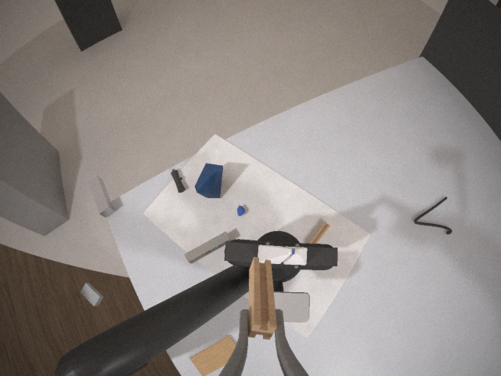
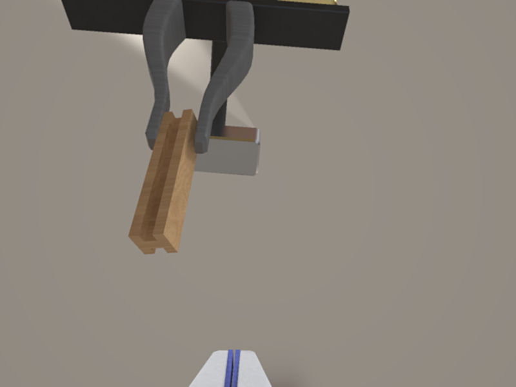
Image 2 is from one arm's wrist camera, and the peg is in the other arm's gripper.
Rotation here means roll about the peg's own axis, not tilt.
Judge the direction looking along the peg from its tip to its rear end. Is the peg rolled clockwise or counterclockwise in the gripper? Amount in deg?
15.4 degrees counterclockwise
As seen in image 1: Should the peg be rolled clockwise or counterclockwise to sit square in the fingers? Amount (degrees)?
15.4 degrees counterclockwise
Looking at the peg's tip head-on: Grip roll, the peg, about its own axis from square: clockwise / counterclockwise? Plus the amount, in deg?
15.4 degrees counterclockwise
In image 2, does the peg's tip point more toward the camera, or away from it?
toward
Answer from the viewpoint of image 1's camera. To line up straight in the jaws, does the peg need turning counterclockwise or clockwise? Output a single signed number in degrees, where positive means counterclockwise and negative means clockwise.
15.4
